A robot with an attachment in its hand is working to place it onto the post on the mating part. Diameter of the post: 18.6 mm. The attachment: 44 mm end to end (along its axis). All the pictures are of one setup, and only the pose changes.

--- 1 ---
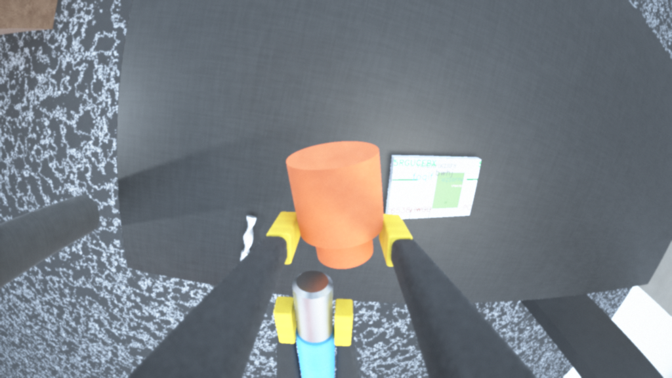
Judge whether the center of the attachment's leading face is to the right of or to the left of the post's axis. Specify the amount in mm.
14.6 mm right

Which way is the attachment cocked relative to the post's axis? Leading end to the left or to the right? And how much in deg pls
7.7 degrees right
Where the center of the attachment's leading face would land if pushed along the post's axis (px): (344, 274)

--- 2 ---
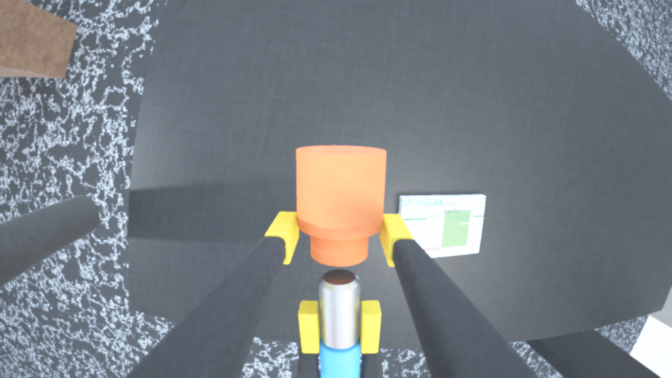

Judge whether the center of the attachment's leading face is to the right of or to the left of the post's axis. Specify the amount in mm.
0.0 mm

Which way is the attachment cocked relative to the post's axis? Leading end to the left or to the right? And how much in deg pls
1.6 degrees left
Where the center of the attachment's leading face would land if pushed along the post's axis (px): (339, 276)

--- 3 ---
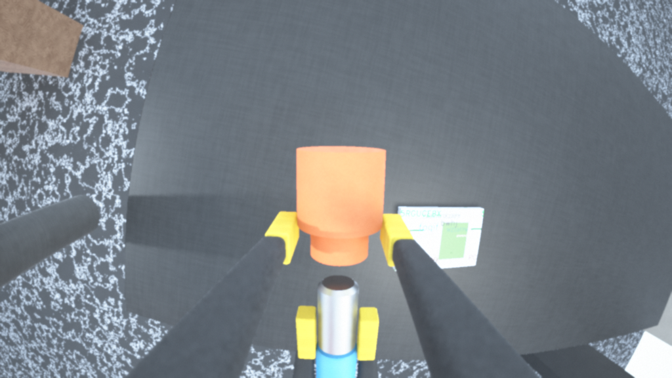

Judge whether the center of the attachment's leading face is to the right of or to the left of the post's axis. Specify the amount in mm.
0.1 mm right

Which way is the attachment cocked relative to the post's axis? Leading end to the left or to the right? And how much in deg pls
0.3 degrees right
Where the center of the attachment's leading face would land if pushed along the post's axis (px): (338, 282)

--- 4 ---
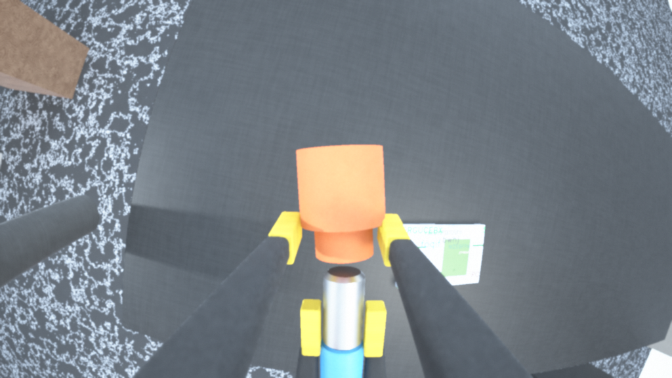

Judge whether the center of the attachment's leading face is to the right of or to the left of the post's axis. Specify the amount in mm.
0.1 mm left

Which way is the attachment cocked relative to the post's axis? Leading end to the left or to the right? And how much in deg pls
4.1 degrees right
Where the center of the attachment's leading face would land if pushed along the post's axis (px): (344, 273)

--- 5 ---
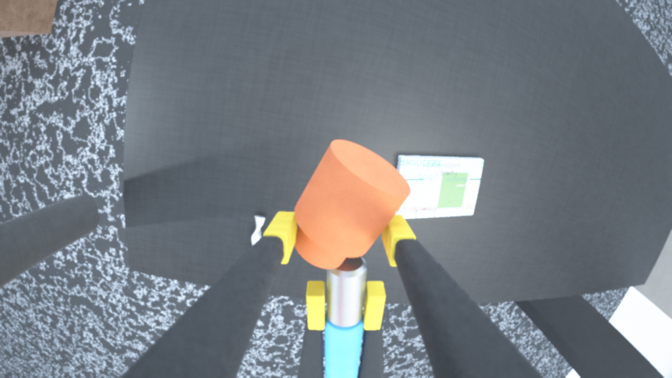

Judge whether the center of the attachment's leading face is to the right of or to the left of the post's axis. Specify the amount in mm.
13.0 mm left

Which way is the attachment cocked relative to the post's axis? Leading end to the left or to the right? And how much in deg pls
27.6 degrees left
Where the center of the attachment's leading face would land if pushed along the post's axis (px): (318, 262)

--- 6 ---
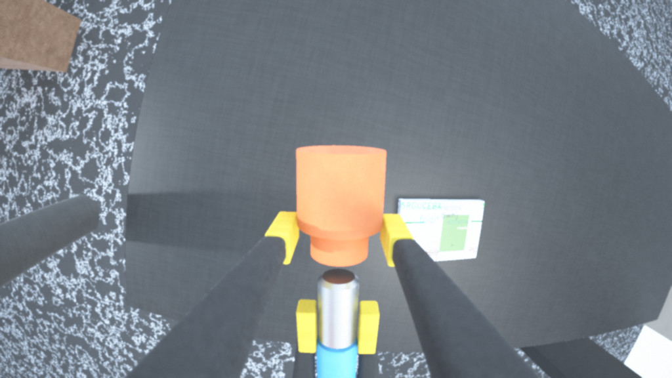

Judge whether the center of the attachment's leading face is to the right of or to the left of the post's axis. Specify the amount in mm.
0.0 mm

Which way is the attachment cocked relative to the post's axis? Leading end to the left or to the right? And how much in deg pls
0.0 degrees
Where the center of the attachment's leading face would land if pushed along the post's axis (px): (338, 276)

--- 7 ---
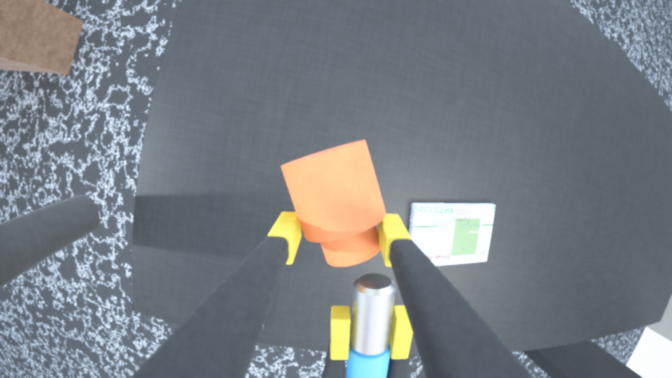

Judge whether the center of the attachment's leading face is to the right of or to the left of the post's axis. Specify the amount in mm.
9.8 mm left

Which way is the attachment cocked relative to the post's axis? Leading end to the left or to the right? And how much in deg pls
18.0 degrees right
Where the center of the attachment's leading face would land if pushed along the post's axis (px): (353, 277)

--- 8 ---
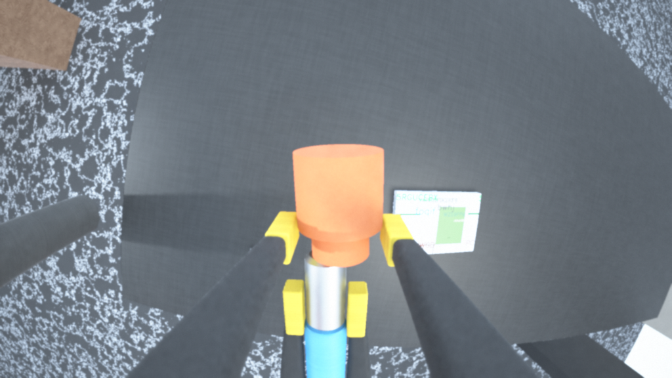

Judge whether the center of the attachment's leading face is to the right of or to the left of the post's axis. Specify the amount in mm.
6.5 mm right

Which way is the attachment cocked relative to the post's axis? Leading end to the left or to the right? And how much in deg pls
2.5 degrees right
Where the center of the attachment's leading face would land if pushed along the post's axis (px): (340, 255)
